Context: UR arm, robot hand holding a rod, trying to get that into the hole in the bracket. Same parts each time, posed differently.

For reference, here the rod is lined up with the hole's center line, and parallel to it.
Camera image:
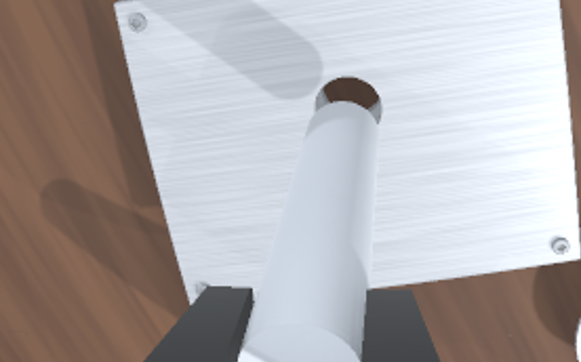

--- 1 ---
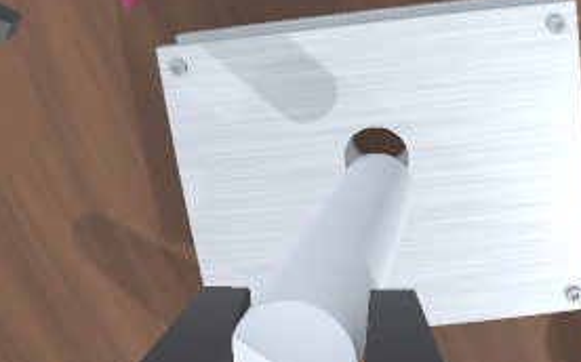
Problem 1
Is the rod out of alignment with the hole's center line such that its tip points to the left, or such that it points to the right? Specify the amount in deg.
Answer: right, 5 degrees
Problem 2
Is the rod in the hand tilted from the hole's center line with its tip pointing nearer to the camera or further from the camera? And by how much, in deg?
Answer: further, 6 degrees
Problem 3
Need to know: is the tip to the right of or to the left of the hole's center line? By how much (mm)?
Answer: right, 1.5 mm
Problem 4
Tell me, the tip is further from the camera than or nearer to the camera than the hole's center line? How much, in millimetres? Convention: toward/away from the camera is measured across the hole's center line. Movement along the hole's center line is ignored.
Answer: nearer, 1.8 mm
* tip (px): (377, 188)
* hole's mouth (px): (376, 158)
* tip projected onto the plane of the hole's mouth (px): (383, 152)
